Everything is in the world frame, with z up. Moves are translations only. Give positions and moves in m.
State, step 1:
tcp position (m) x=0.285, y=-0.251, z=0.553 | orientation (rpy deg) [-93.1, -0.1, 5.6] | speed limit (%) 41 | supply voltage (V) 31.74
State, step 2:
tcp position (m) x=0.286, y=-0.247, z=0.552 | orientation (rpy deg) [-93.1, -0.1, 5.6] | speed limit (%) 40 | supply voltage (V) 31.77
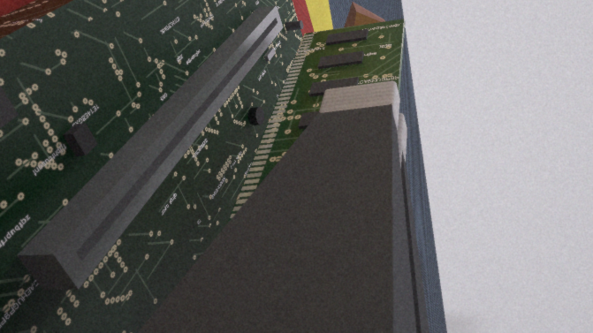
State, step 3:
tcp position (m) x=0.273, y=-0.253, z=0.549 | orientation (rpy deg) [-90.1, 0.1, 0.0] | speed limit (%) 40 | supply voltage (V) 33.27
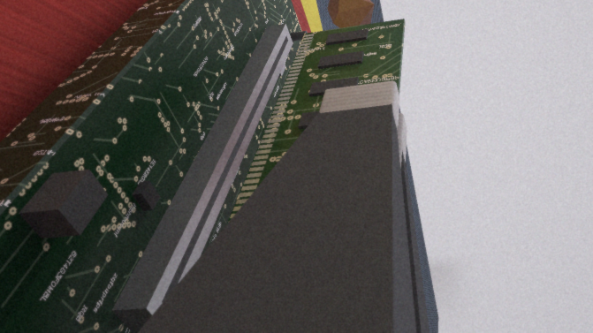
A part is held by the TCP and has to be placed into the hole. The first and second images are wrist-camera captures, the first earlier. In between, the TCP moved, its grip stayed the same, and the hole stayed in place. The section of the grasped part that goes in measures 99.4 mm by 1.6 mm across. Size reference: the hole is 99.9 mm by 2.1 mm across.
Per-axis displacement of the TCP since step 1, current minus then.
x=-0.012, y=-0.002, z=-0.004
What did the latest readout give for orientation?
[-90.1, 0.1, 0.0]
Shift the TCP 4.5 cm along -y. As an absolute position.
x=0.273, y=-0.298, z=0.549
